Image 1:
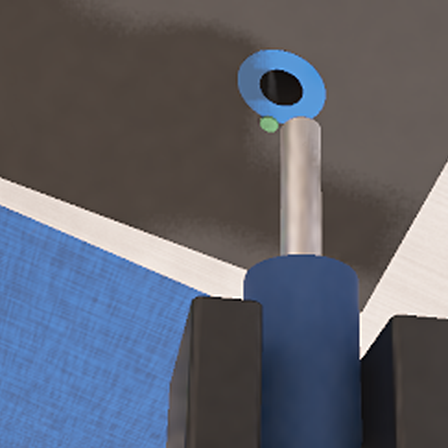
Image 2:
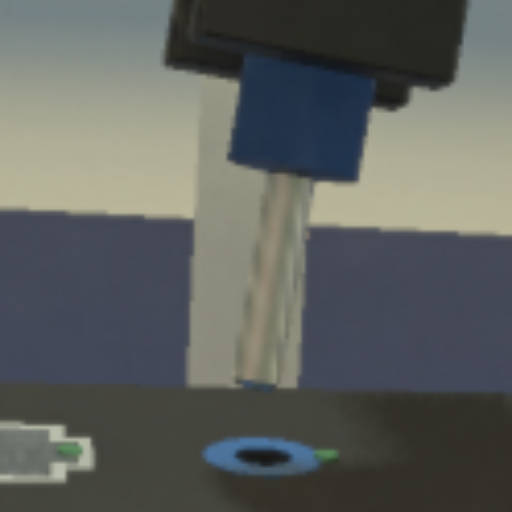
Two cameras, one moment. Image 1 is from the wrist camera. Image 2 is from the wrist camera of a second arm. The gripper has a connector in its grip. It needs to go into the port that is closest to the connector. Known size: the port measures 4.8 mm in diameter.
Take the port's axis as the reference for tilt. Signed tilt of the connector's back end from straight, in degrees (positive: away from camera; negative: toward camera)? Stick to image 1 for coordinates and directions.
+9°
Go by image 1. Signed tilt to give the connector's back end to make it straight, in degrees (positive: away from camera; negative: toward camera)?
-9°
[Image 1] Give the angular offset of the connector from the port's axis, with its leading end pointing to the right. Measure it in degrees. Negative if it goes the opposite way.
-17
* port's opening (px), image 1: x=281, y=87
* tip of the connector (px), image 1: x=301, y=124
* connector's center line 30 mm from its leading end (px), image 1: x=300, y=400
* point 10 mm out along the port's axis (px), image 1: x=255, y=151
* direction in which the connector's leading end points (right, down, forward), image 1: [0.00, -0.92, 0.40]
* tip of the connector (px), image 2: x=254, y=388
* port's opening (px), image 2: x=263, y=457
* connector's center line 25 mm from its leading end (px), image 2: x=307, y=85
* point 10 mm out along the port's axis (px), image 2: x=269, y=337
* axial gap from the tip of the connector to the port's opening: 4.8 mm
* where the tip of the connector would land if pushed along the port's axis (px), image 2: x=251, y=444
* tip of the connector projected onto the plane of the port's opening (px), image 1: x=312, y=94
